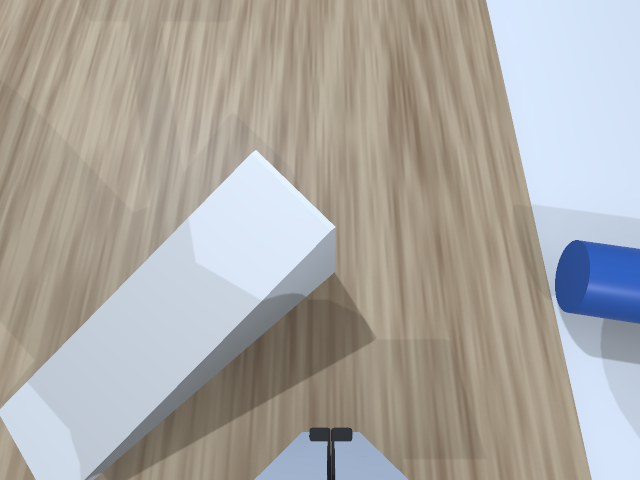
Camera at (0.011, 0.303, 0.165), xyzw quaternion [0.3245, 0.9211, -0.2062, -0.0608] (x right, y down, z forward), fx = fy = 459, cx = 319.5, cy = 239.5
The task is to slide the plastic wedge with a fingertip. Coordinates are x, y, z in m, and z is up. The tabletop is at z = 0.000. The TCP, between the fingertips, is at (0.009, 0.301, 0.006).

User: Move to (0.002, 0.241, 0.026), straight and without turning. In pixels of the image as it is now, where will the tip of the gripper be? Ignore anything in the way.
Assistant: (232, 270)

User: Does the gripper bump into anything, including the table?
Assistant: Yes.
